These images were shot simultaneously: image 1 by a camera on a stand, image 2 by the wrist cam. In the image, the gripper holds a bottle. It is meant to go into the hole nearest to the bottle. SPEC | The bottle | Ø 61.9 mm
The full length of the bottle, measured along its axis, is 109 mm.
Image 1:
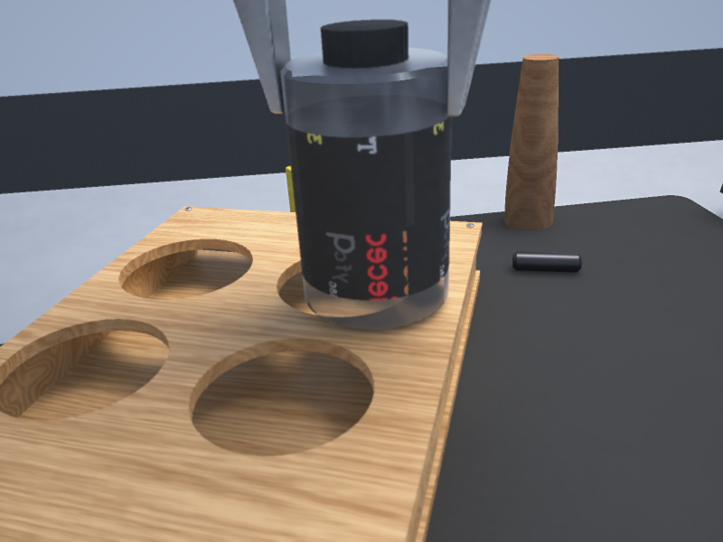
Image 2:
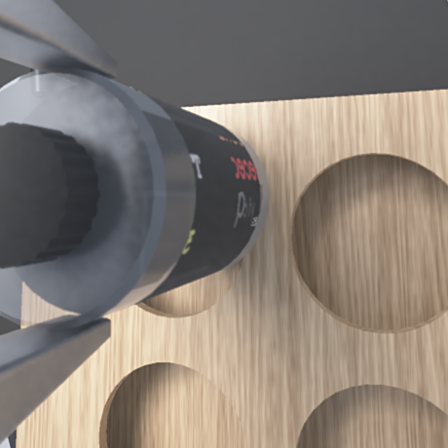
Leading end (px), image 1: (376, 293)
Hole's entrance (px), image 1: (346, 279)
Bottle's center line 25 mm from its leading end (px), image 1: (374, 240)
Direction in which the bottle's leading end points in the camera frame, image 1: [0.05, 0.88, 0.46]
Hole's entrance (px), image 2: (170, 237)
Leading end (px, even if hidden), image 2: (195, 196)
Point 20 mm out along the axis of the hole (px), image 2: (148, 241)
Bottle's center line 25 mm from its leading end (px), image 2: (169, 195)
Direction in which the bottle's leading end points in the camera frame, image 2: [0.33, 0.12, 0.93]
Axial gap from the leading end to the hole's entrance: 1 mm
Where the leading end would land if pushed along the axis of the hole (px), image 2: (196, 196)
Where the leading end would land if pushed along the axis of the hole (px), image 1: (376, 295)
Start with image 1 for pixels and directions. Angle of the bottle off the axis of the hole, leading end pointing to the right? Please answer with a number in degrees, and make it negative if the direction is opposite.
0
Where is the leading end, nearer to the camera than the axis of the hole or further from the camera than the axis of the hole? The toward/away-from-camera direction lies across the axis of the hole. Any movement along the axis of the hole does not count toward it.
Nearer
